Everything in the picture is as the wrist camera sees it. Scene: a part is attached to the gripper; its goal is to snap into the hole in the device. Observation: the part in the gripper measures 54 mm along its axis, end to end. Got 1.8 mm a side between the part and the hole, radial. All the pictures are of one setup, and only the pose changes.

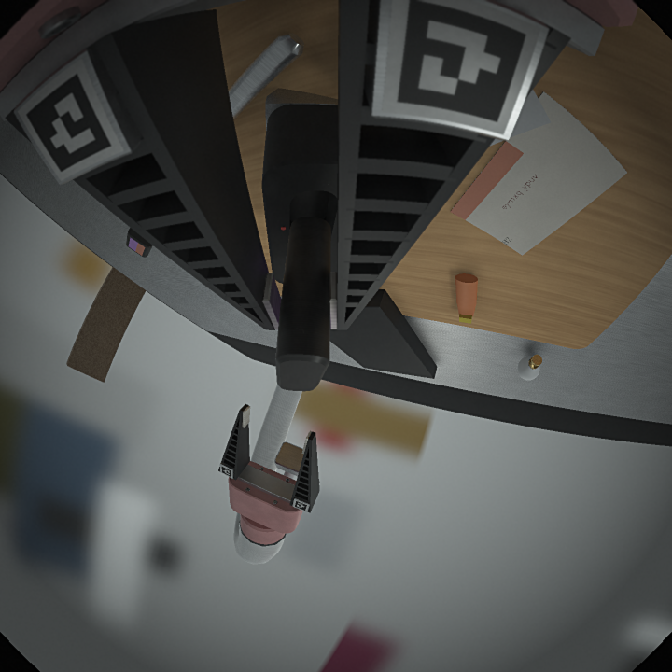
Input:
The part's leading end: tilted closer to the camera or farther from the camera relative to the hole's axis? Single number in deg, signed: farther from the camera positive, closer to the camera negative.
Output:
+8

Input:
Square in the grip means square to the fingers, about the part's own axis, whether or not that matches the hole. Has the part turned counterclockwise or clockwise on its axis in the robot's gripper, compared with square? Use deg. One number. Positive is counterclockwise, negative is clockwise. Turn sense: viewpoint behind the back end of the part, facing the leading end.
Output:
-11

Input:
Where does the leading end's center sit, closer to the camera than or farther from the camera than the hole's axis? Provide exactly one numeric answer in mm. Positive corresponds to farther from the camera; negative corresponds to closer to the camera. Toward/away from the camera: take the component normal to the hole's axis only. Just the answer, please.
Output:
+1.6

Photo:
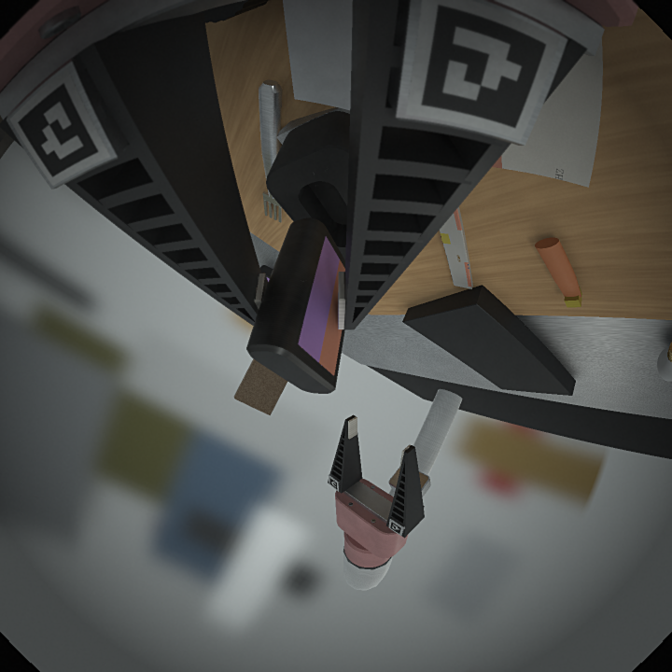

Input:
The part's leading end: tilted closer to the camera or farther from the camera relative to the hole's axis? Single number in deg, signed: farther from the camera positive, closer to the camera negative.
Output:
+1

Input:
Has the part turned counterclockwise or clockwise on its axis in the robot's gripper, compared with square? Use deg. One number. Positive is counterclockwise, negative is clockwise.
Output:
+24

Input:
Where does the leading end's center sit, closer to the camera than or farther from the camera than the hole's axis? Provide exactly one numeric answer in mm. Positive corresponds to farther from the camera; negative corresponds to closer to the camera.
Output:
-2.2

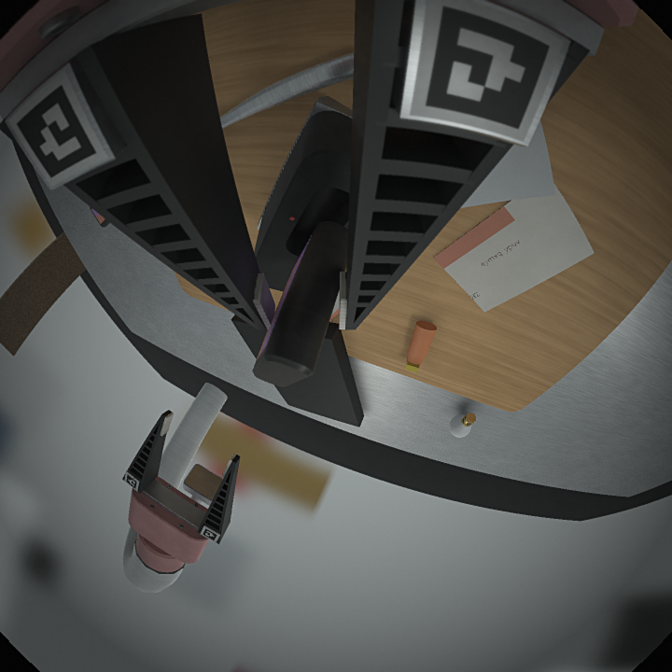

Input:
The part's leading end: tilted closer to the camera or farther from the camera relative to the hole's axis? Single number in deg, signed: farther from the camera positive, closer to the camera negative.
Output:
-2

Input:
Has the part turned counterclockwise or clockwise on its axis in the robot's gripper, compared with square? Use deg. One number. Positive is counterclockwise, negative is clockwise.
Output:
-24

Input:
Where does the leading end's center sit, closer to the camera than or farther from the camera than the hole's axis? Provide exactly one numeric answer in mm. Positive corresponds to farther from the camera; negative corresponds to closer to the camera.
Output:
+2.8

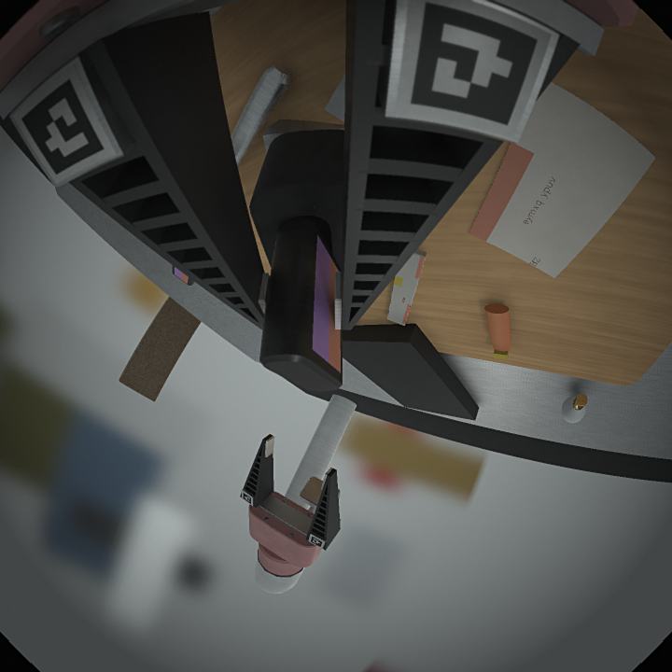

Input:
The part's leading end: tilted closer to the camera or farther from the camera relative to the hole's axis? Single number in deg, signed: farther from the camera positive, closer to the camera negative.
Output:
0

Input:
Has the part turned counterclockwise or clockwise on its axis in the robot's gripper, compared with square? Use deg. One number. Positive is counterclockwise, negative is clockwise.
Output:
+19

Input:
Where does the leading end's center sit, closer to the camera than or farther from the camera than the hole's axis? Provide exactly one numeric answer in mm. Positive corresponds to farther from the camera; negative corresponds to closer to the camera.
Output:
-2.8

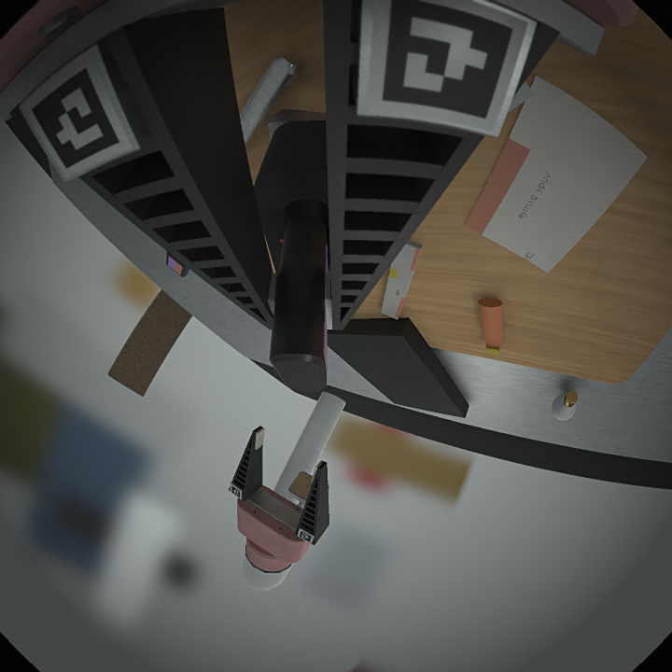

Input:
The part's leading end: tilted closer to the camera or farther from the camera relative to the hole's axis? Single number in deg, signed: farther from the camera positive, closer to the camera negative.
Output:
0

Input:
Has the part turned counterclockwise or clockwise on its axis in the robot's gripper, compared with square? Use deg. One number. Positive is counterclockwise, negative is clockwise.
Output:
0

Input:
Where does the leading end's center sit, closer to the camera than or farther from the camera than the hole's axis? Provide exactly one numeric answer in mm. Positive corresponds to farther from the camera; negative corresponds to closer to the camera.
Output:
0.0

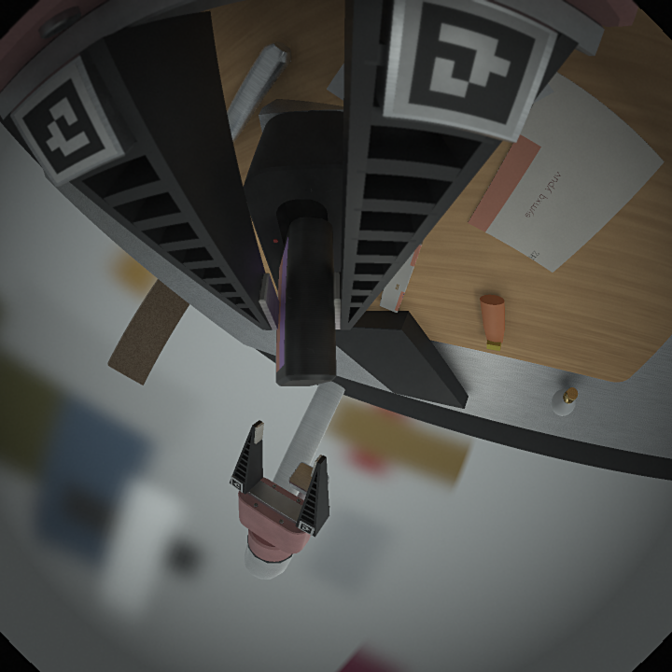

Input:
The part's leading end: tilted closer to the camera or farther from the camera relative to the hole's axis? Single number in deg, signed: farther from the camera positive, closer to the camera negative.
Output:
-7

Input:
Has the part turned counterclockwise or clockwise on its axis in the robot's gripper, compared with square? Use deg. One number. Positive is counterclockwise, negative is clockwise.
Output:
-18

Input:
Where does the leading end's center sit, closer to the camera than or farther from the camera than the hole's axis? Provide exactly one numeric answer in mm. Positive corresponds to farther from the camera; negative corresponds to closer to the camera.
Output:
-0.5

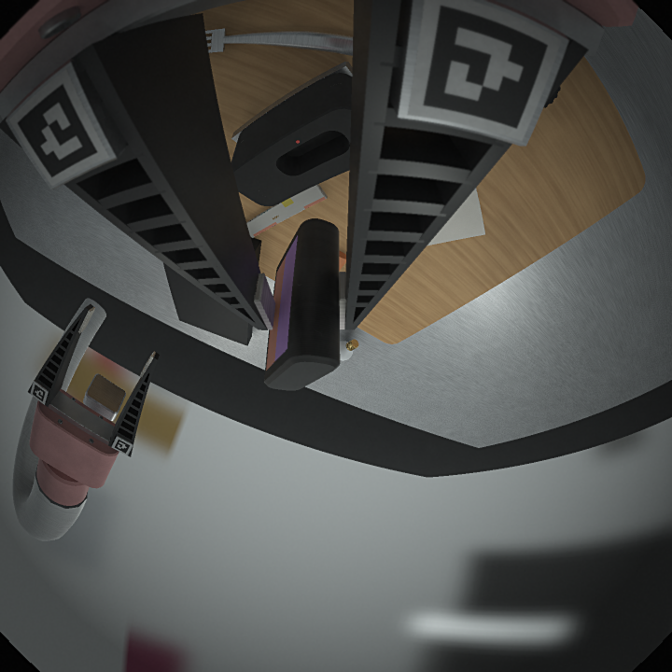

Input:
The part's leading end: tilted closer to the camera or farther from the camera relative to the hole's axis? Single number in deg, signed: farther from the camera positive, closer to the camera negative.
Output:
+11

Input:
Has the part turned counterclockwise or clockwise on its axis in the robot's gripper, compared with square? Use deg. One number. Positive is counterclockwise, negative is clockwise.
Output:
-27

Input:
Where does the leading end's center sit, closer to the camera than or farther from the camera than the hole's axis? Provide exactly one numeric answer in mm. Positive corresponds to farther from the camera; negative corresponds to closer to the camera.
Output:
-4.2

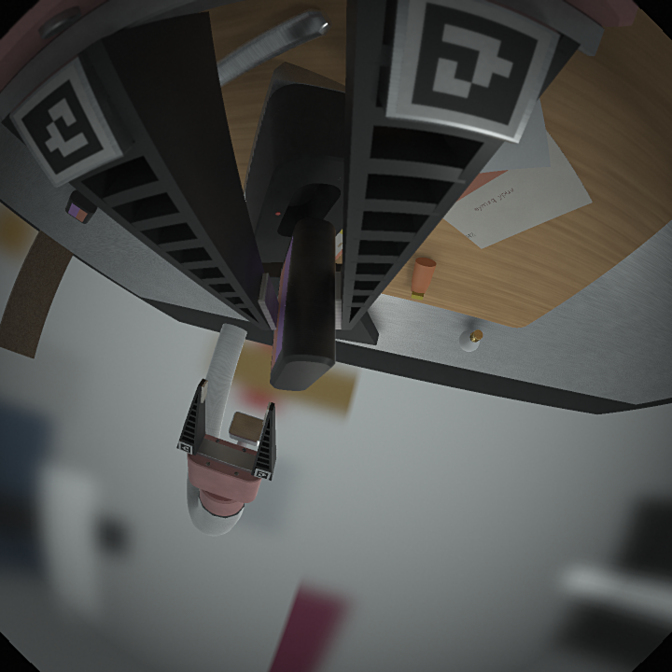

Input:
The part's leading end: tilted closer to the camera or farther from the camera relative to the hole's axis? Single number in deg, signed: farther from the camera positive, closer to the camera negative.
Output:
+19

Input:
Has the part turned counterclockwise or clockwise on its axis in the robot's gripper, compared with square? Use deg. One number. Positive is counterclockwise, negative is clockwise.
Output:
-20

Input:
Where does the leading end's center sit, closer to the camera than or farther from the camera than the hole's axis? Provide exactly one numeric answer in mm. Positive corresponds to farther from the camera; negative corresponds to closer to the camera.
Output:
+2.2
